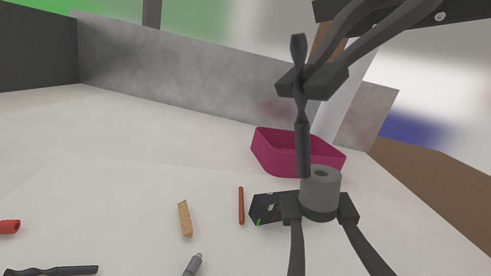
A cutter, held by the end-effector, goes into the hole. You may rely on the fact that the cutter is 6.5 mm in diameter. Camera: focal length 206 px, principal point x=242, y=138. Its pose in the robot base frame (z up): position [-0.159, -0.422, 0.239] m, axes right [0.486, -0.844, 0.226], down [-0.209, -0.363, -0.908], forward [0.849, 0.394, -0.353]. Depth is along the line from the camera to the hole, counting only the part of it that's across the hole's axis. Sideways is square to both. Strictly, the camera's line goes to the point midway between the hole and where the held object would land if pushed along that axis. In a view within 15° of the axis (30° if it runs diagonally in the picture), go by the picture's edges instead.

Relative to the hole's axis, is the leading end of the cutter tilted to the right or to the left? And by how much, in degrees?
Right, 5.0°
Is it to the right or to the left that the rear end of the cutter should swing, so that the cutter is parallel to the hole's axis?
Right
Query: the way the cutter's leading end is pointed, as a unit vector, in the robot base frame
[0.22, -0.30, -0.93]
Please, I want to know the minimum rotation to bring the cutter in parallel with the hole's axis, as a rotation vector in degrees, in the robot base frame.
[4, 9, -2]
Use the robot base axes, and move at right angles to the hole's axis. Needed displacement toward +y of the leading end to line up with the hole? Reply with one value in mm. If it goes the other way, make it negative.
-6
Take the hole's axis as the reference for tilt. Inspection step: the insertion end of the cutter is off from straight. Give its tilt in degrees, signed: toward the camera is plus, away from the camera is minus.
-8.1°
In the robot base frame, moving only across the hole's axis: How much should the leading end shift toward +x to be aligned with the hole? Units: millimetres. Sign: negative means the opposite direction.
9
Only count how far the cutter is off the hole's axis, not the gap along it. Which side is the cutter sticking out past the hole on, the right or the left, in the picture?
left
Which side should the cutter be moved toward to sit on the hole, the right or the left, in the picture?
right
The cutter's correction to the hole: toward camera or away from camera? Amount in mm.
Away from camera, 7 mm.
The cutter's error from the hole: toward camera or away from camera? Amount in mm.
Toward camera, 7 mm.
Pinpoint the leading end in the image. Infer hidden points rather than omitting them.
x=303, y=175
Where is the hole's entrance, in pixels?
x=320, y=172
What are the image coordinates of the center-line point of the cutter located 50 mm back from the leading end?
x=299, y=66
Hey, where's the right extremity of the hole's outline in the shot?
x=328, y=173
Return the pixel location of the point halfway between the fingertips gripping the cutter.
x=298, y=92
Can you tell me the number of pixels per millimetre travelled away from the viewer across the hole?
0.9
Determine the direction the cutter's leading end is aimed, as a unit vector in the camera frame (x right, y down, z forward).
[0.15, 0.91, 0.40]
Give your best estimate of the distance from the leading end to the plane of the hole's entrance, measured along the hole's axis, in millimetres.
1 mm
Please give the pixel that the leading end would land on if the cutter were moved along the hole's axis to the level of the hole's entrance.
x=303, y=176
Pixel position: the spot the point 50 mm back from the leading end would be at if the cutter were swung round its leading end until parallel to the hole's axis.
x=312, y=65
